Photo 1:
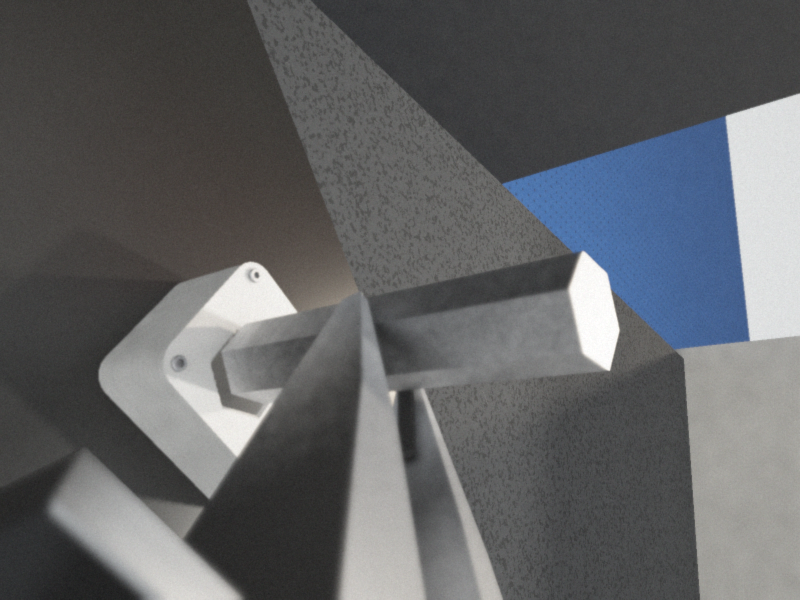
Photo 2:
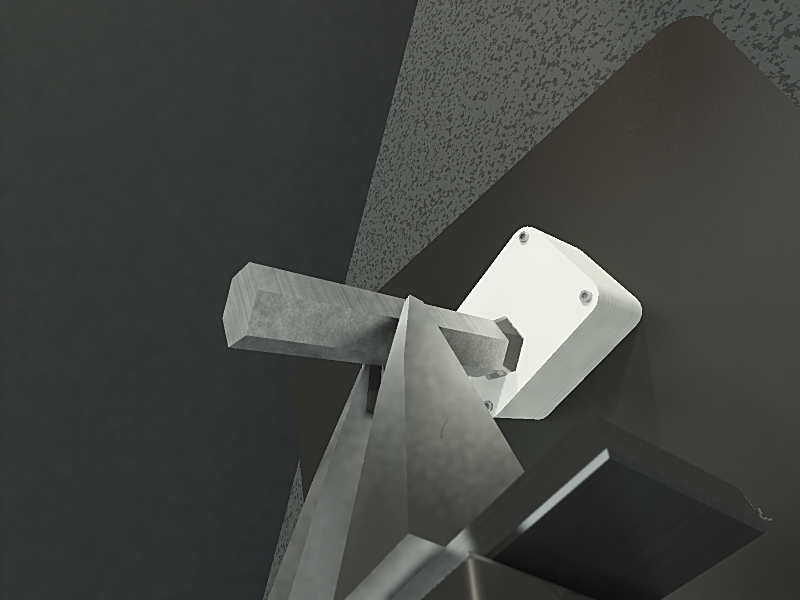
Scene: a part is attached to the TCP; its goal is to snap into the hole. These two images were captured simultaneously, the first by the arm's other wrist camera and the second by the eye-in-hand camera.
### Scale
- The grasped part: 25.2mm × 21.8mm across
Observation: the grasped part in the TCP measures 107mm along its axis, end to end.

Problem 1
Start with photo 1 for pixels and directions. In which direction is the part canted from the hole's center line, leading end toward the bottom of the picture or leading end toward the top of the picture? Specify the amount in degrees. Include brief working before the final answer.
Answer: Leading end at (254, 363)
50 mm back along its center line: (381, 344)
If it were straight, that would be at (381, 344)
The difference has a component of 0.0 px toward the top of the picture
At about 3.89 px/mm, that's 0.0 / 3.89 = 0.0 mm
Its tail end leans asin(0.0 / 50) = 0° that way
Final answer: 0°

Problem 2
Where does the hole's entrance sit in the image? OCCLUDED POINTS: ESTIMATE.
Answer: (247, 374)

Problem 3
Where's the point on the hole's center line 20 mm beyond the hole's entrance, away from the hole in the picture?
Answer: (292, 367)

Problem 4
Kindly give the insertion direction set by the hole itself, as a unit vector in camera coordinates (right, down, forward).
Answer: [-0.78, 0.16, 0.61]

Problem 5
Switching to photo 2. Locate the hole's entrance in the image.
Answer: (497, 348)

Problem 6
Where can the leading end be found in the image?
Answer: (485, 348)

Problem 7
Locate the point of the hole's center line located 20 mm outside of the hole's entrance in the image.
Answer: (464, 342)

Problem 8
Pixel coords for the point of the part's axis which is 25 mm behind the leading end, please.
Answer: (443, 341)

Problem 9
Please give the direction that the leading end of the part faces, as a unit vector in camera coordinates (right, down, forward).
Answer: [0.77, 0.18, 0.61]

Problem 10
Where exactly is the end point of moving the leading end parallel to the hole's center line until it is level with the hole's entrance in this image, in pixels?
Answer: (491, 350)

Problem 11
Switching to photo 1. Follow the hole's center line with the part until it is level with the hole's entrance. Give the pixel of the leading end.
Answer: (245, 365)

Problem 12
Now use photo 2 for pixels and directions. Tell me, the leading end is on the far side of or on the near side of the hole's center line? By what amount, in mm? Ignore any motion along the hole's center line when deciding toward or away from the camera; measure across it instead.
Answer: far side, 2.5 mm

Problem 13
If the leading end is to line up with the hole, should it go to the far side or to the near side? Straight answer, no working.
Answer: near side

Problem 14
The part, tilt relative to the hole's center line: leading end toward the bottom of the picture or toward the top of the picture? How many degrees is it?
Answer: 0°
